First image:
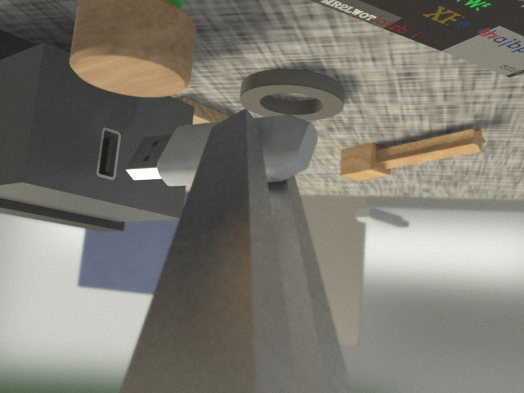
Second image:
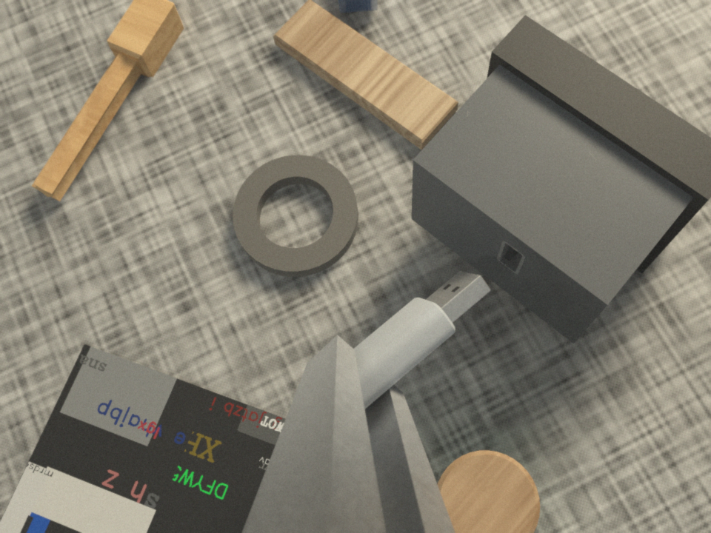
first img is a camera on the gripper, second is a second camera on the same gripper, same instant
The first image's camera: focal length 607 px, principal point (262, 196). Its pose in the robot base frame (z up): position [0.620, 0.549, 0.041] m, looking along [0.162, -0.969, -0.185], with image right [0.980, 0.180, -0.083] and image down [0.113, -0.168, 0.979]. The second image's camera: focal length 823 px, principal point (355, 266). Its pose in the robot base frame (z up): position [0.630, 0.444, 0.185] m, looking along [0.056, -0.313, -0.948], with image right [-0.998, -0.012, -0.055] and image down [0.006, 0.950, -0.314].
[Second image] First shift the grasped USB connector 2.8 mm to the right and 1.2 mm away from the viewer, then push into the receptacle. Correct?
No. Swing the grasped USB connector's tail end 9 deg to the right, pivoting on its tip. Turn it 29 deg anticlockwise, as seen from its tail end. Then make that move, and push it straight in.
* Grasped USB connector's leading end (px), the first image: (138, 158)
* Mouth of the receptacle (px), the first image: (108, 153)
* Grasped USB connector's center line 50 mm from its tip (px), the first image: (307, 145)
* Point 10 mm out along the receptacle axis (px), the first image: (131, 150)
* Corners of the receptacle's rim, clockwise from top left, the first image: (104, 129), (118, 134), (113, 177), (98, 173)
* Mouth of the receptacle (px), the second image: (510, 257)
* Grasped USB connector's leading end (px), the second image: (475, 280)
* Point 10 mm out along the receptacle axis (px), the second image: (483, 289)
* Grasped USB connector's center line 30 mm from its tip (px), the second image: (375, 364)
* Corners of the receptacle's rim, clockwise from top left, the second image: (505, 242), (522, 255), (515, 272), (499, 260)
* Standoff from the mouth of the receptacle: 9.9 mm
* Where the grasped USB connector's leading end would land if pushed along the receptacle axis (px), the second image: (502, 248)
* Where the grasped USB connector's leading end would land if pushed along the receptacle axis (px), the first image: (115, 161)
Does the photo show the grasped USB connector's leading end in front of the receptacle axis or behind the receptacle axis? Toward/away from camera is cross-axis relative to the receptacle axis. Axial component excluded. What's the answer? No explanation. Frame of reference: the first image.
Behind
